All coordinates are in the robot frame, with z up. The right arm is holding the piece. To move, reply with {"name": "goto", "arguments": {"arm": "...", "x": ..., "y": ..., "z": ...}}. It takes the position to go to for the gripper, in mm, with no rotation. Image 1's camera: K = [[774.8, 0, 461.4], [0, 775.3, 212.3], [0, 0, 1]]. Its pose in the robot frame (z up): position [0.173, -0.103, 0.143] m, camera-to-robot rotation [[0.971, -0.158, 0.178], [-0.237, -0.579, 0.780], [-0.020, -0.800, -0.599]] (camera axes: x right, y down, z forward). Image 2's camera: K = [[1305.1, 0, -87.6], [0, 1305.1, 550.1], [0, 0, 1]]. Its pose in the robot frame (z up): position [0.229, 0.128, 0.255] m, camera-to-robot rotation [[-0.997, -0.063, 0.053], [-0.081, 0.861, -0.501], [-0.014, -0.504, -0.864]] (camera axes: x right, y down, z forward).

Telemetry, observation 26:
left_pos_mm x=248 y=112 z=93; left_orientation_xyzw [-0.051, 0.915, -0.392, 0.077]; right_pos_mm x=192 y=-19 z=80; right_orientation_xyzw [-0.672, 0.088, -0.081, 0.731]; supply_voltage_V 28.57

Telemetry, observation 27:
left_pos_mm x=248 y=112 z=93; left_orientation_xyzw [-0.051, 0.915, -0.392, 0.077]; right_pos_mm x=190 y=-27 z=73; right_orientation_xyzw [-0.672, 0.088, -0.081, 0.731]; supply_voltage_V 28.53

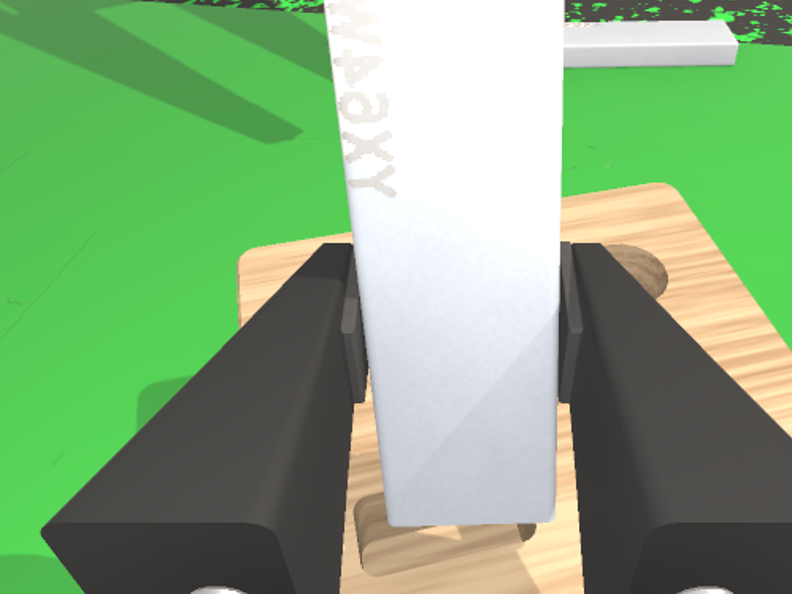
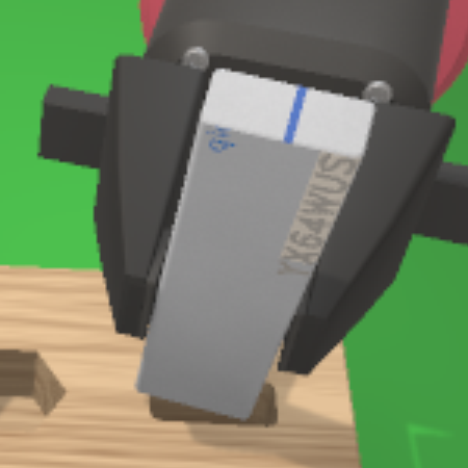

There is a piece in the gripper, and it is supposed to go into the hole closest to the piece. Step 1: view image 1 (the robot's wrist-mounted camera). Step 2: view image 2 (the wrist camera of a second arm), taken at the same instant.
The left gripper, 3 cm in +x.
{"name": "goto", "arguments": {"arm": "left", "x": 278, "y": 112, "z": 93}}

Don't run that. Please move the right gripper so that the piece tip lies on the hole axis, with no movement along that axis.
{"name": "goto", "arguments": {"arm": "right", "x": 186, "y": -27, "z": 73}}
